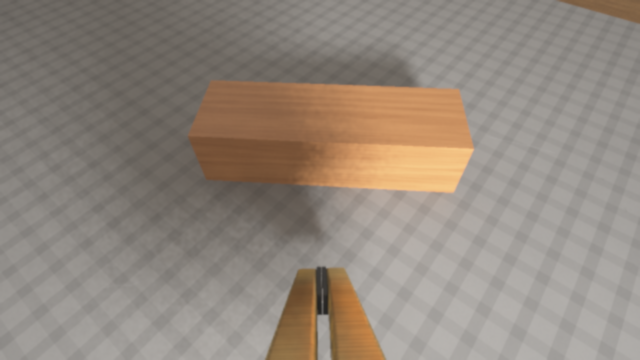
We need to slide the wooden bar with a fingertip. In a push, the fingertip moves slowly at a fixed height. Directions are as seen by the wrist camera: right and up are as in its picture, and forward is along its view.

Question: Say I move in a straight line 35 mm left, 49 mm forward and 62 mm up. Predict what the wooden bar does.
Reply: It slides, and turns clockwise by about 20° (seen from above).
